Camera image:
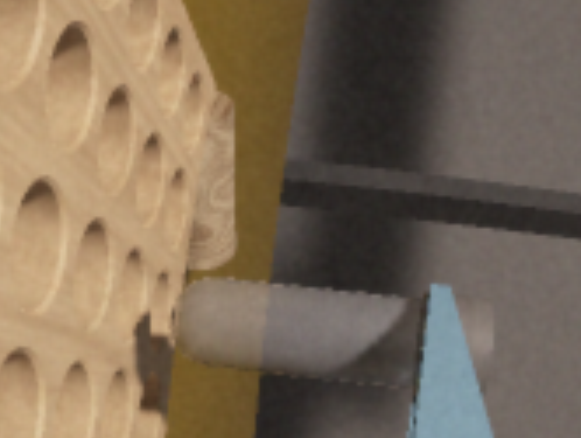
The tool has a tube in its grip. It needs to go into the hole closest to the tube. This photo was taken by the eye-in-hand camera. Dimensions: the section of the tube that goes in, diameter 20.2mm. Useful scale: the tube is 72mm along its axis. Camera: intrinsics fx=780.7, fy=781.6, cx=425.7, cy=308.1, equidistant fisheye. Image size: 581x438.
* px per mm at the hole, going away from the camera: 1.2

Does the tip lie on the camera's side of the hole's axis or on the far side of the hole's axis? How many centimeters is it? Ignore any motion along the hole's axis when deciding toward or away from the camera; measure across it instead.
Hard to tell from this view: probably between 1.20 cm to the camera's side and 0.10 cm to the far side. A closer look or another angle would help.
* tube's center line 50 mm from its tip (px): (388, 341)
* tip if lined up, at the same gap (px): (179, 301)
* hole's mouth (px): (133, 295)

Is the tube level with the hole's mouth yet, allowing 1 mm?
no
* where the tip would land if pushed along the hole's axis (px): (124, 311)
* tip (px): (172, 317)

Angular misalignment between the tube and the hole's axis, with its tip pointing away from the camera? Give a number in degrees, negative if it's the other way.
0
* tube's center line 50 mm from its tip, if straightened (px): (388, 341)
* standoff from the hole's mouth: 1.17 cm
